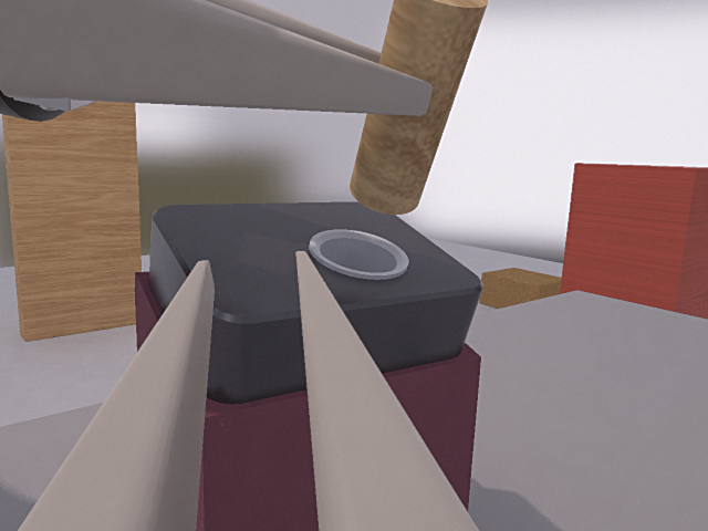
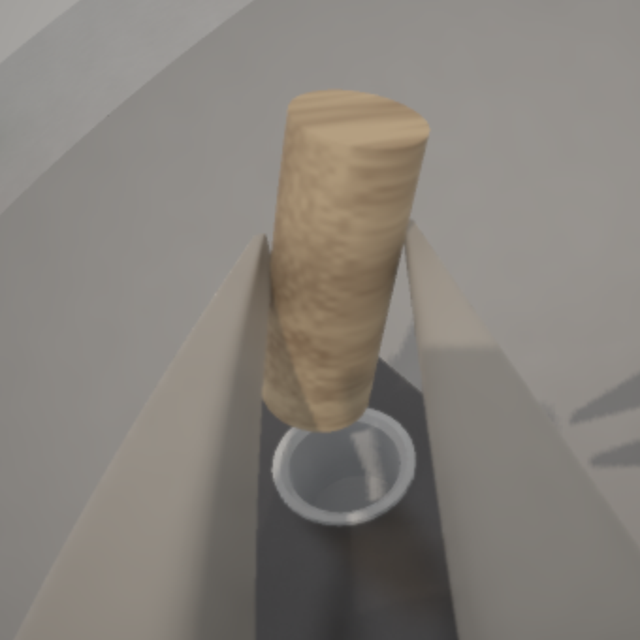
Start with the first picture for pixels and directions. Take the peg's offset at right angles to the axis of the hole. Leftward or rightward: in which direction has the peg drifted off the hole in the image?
Rightward
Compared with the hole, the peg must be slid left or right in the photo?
Left
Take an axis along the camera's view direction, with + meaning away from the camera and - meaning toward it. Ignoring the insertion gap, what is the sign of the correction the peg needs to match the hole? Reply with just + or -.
-
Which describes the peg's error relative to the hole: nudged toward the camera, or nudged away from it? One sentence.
It's nudged away from the camera.
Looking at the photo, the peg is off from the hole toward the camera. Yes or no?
No
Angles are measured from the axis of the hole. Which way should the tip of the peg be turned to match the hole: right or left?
Right
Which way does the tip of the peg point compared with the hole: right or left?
Left
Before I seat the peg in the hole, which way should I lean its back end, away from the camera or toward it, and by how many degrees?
Away from the camera, by 15 degrees.
